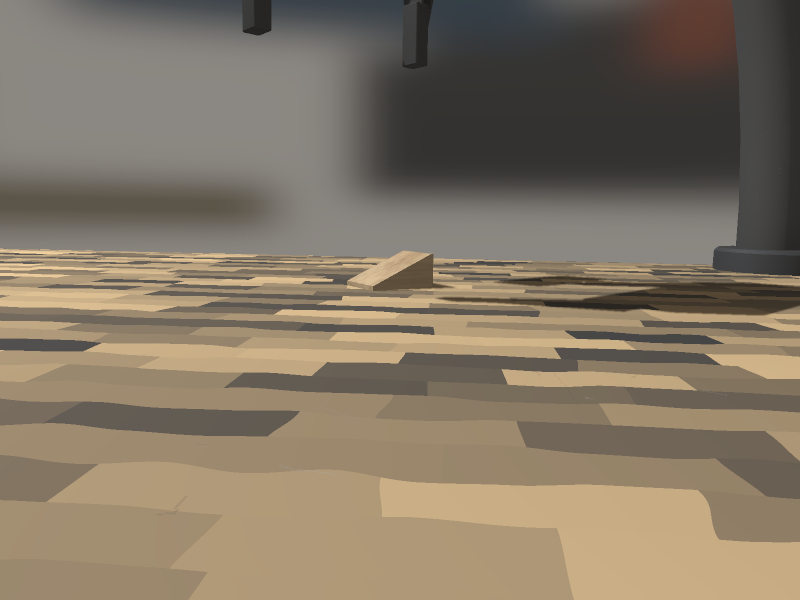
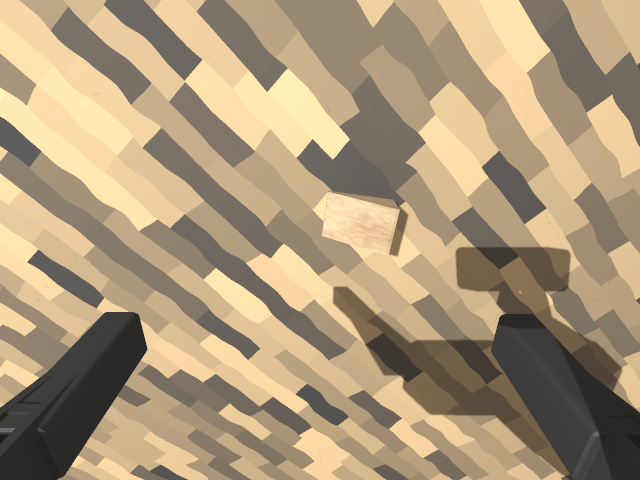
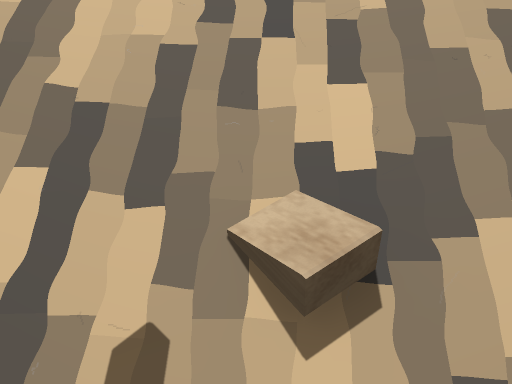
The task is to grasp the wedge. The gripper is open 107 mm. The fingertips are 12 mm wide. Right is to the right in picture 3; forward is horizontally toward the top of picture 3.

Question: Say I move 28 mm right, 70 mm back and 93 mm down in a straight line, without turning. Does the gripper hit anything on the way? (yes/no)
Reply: no
